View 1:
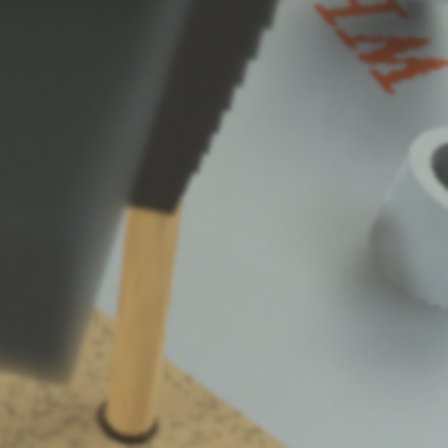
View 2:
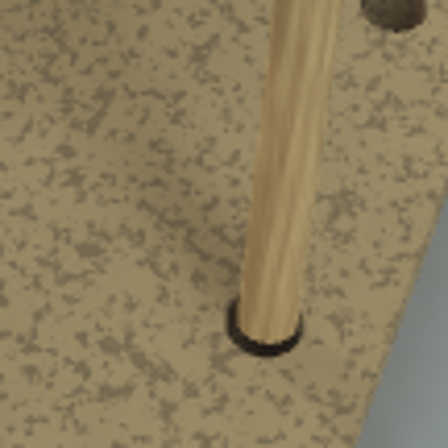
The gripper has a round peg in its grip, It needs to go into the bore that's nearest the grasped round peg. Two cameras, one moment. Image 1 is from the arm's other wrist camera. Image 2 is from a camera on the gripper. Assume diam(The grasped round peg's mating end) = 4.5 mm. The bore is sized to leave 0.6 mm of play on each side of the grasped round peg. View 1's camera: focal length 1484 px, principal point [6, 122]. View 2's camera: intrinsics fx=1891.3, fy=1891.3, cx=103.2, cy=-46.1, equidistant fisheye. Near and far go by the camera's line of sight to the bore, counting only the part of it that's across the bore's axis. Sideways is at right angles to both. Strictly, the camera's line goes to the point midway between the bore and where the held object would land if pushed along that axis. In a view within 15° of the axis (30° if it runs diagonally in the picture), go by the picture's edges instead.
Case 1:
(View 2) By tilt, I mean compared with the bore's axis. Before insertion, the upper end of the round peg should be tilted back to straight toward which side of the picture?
Right

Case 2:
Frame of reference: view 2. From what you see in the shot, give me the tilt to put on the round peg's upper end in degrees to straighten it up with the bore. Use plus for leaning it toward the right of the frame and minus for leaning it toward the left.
3.2°

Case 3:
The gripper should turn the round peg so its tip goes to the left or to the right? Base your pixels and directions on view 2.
So the tip goes to the left.

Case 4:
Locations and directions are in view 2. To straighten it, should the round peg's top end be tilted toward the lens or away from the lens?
Toward the lens, 9.1 degrees.

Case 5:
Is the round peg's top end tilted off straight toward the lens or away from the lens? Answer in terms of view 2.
Away from the lens, 9.1 degrees.
